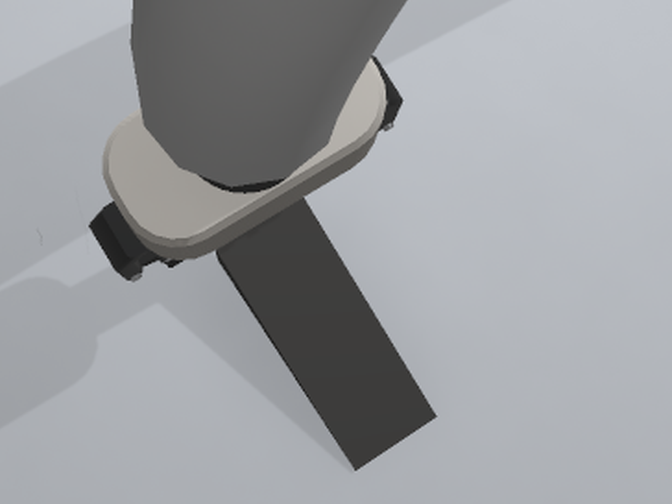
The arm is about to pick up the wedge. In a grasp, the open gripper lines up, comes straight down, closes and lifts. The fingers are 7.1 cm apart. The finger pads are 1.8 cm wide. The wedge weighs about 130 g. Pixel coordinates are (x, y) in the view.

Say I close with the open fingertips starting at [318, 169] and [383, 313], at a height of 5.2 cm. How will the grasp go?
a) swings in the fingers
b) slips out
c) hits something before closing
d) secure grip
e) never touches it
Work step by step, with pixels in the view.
Way in: clear.
Between the pads: nothing. They close 1.0 cm short of it.
Answer: e
